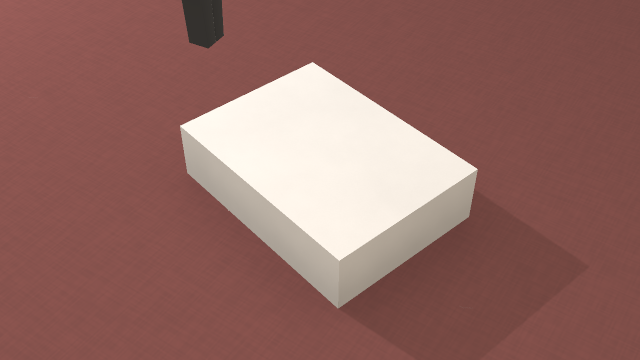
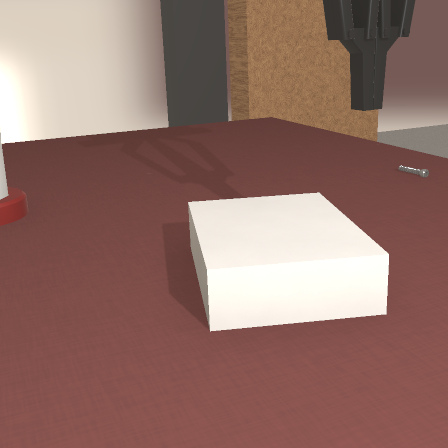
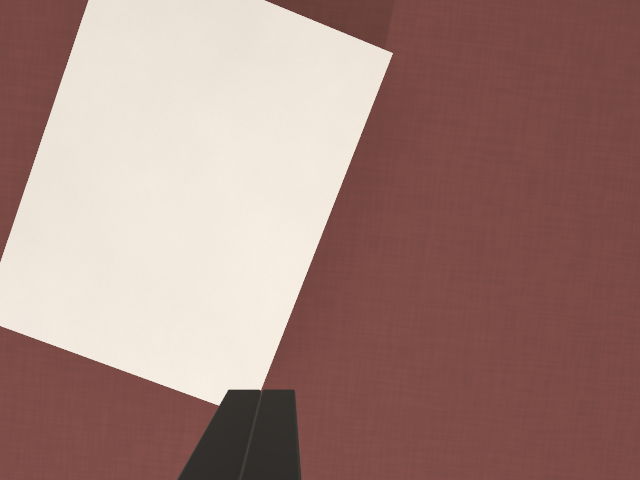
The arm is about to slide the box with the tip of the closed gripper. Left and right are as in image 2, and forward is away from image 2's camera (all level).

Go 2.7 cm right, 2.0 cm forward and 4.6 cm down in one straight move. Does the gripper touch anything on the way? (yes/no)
no
